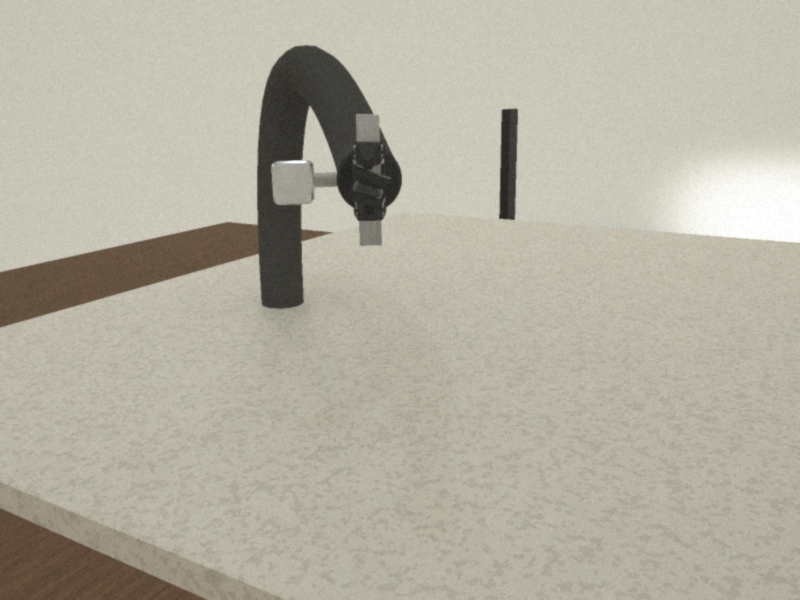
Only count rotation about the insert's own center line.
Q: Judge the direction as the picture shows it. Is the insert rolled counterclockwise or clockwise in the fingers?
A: clockwise

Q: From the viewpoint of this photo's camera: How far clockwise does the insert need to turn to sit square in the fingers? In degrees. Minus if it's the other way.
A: -19

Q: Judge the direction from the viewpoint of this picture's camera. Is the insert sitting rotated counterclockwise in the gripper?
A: no

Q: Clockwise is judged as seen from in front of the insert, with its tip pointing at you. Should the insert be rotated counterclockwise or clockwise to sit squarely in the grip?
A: counterclockwise
